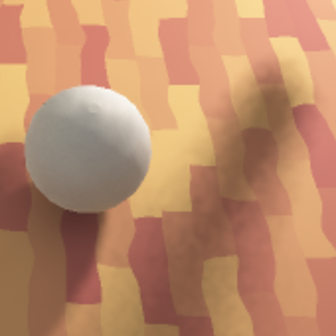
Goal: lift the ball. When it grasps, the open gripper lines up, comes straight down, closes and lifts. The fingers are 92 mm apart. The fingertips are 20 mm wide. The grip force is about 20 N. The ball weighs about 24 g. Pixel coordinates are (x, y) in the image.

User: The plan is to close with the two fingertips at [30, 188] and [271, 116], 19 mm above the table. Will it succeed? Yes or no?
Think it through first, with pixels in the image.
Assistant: Way in: clear.
The fingers overlap it by 24 mm from their tips.
Width at the pads: 42 mm
Once gripped, the pads press on it head-on.
Weight: about 24 g
Center of mass: [87, 149], 8 mm horizontally from the middle of where it's gripped
The pads can hold that.
Answer: Yes
